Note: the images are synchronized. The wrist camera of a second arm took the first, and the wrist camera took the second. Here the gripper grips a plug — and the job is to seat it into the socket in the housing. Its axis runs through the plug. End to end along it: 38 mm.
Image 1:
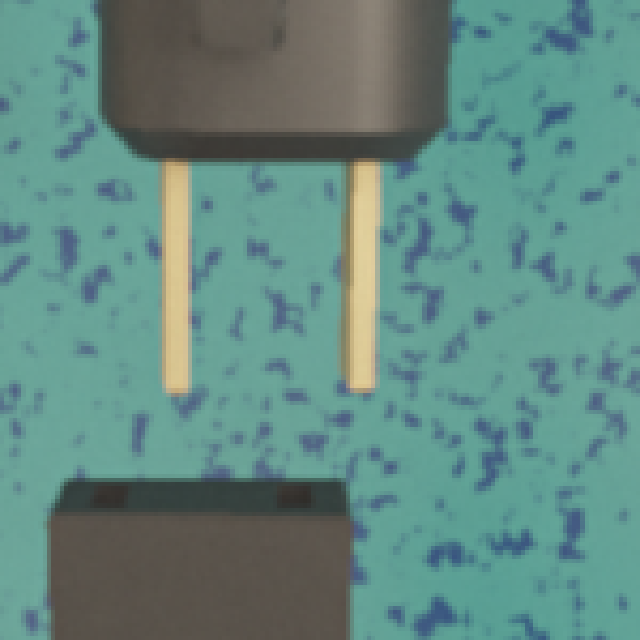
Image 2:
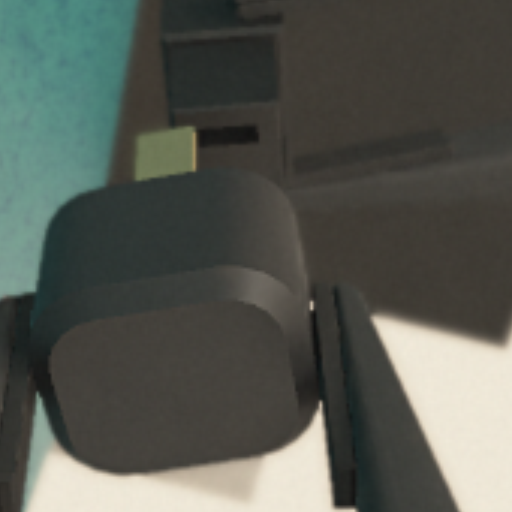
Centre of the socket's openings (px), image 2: [231, 183]
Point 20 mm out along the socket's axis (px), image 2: [234, 277]
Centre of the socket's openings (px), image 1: [202, 495]
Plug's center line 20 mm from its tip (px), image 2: [176, 281]
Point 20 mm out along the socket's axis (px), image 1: [200, 197]
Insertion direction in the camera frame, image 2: [-0.01, -0.57, 0.82]
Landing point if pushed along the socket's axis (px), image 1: [265, 478]

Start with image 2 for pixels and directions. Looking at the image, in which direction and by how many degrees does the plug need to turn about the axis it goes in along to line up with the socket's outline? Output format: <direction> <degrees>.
clockwise 6

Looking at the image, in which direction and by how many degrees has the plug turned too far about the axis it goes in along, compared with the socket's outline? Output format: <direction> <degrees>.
counterclockwise 6
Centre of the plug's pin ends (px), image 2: [178, 184]
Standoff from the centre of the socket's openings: 6.6 mm

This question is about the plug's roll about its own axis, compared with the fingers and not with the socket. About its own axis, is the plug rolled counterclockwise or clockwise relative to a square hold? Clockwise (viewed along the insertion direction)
Counterclockwise
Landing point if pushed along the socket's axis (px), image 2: [178, 155]

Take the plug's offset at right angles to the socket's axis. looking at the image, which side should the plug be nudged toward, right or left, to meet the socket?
right

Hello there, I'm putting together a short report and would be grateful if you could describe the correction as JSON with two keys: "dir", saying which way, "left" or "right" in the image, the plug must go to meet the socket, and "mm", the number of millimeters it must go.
{"dir": "right", "mm": 6.1}
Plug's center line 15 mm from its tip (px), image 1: [267, 166]
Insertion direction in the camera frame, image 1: [0.00, 0.95, 0.32]
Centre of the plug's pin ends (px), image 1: [265, 386]

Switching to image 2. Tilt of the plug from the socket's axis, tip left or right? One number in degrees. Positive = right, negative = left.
0

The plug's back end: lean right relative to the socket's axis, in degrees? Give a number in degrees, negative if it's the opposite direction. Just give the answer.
0

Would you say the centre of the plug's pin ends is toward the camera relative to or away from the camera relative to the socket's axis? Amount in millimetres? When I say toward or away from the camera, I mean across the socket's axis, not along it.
3.8 mm toward

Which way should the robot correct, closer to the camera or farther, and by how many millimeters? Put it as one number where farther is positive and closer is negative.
+3.8 mm
